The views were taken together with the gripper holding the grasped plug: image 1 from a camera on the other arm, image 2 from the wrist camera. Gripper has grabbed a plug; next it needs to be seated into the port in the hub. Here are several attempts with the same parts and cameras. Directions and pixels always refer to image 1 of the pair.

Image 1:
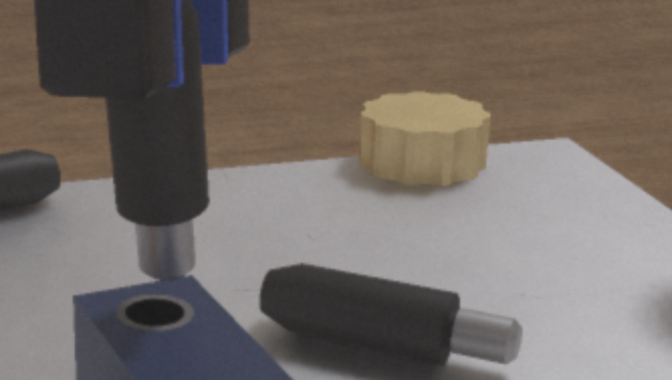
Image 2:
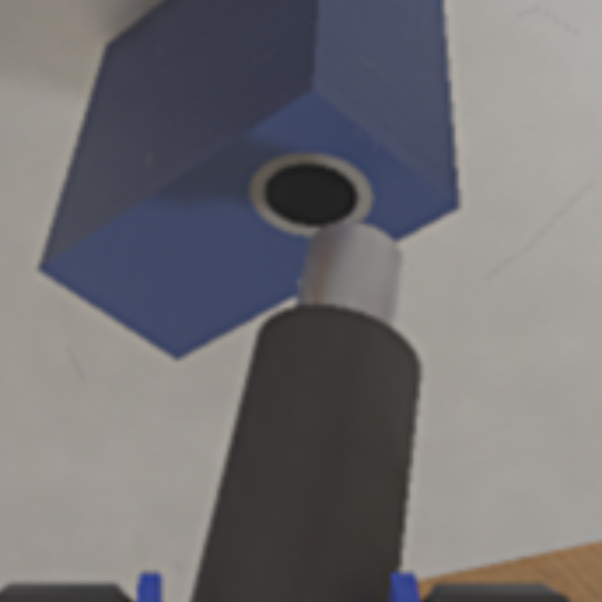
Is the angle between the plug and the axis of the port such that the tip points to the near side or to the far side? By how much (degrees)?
6° to the far side

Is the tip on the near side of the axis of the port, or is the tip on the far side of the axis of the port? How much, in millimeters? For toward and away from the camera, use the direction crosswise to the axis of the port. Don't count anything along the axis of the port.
4.7 mm to the far side

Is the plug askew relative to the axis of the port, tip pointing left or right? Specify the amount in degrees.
4° right
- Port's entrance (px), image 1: (154, 312)
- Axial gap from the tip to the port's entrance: 6.0 mm

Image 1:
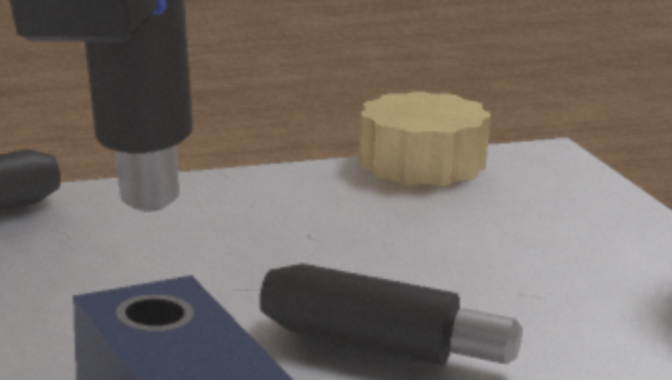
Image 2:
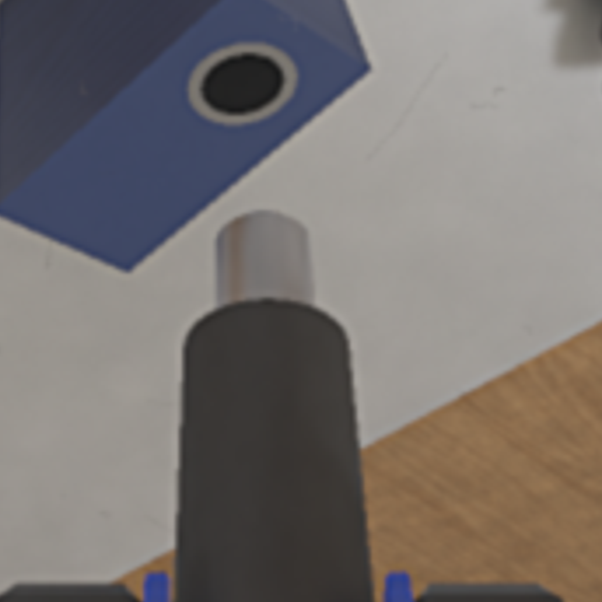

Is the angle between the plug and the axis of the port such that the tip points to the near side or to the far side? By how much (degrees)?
8° to the far side

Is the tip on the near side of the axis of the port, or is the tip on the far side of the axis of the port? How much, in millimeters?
1.5 mm to the near side

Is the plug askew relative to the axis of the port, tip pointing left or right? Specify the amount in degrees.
4° right
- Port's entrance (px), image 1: (154, 312)
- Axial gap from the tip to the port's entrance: 22.3 mm

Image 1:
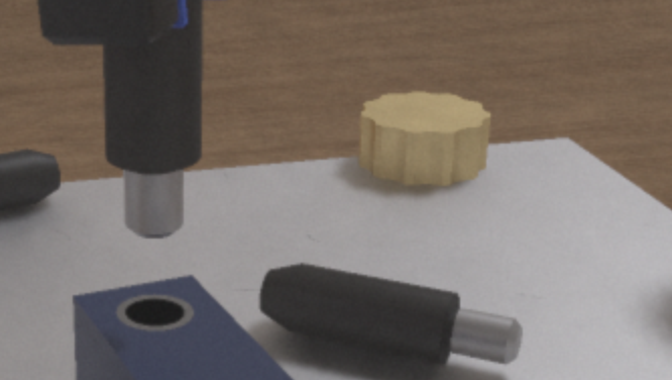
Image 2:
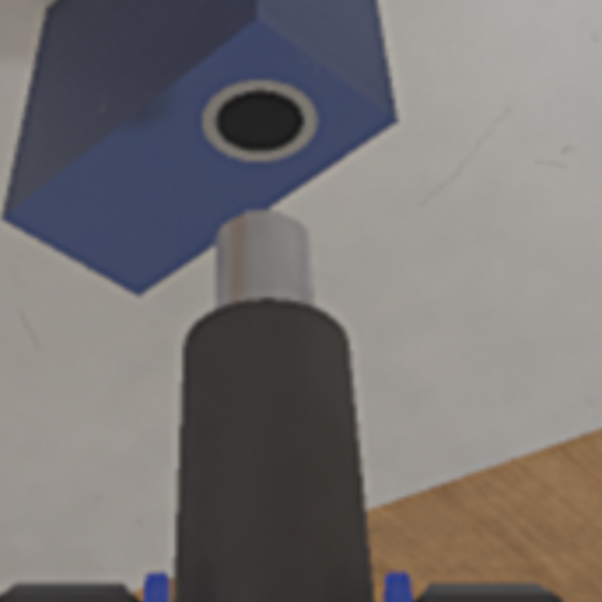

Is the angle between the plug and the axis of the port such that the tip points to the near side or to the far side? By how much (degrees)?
0°

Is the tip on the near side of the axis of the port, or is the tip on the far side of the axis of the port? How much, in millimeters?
0.0 mm

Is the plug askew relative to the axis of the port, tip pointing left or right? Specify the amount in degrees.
0°
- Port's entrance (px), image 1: (154, 312)
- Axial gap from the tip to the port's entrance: 16.1 mm

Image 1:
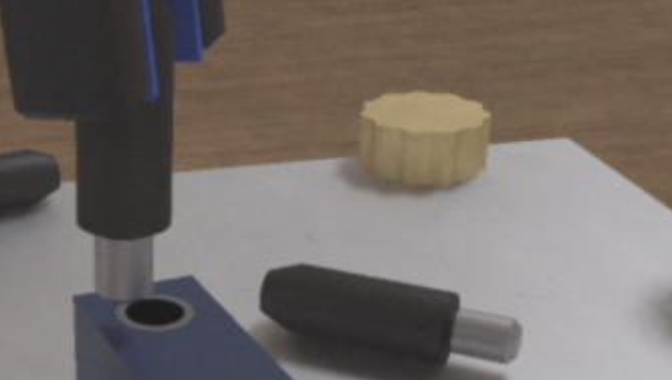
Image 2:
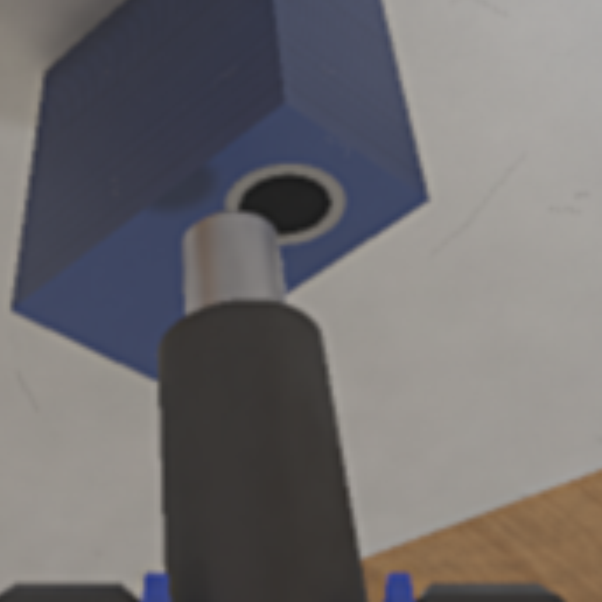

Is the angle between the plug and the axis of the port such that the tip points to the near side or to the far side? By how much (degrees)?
2° to the near side

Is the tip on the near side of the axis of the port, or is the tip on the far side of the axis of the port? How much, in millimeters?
4.7 mm to the near side

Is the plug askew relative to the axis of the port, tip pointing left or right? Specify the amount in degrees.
1° left
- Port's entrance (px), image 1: (154, 312)
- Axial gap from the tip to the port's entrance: 5.8 mm

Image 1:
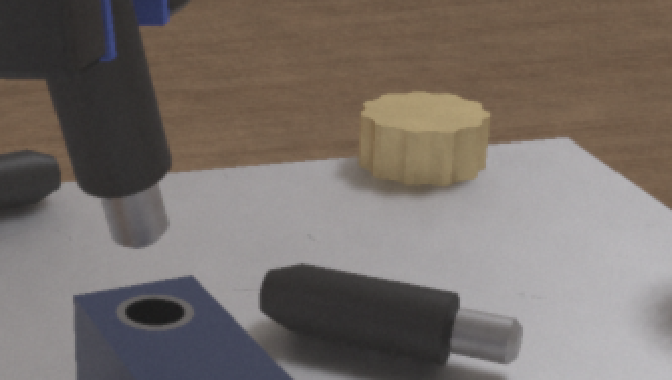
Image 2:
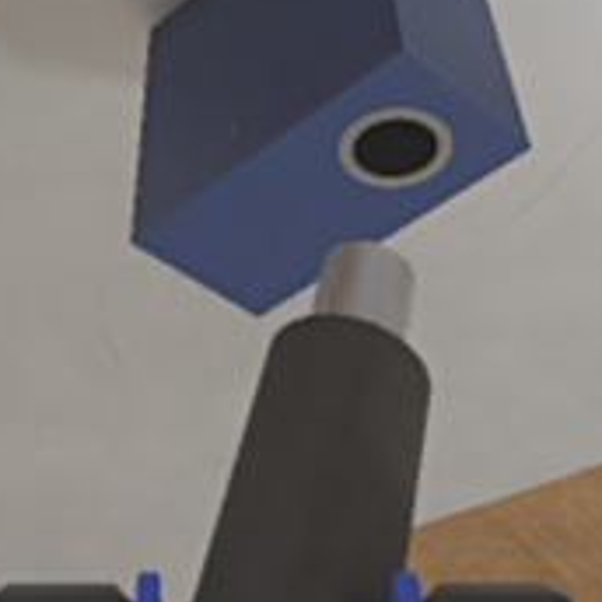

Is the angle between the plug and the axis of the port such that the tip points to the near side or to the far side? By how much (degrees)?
12° to the far side

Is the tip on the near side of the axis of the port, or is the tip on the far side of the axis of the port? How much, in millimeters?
4.1 mm to the near side

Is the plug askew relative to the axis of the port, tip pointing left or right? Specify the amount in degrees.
12° right
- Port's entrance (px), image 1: (154, 312)
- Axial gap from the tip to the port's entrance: 17.1 mm
